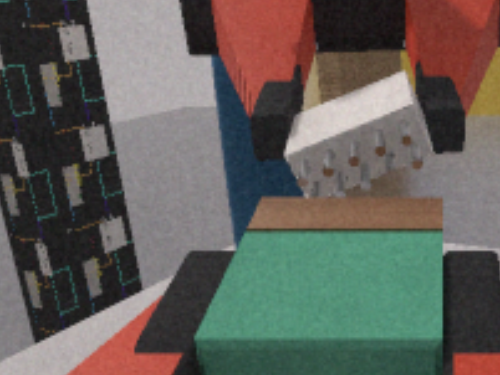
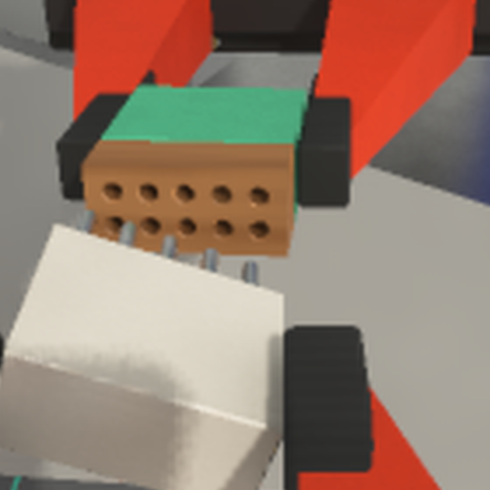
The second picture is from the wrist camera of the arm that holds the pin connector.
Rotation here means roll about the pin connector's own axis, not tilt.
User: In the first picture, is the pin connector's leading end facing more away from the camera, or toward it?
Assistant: toward

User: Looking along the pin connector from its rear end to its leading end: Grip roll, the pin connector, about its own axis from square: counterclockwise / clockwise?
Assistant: clockwise

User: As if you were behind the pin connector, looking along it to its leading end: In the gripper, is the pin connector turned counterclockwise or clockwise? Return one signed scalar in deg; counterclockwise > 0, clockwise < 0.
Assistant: -21

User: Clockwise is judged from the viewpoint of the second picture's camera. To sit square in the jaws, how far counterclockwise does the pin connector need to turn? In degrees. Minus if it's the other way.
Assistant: 21

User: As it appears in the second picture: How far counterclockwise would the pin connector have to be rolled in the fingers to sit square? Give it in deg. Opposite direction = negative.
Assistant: 21

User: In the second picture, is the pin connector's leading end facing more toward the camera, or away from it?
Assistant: away
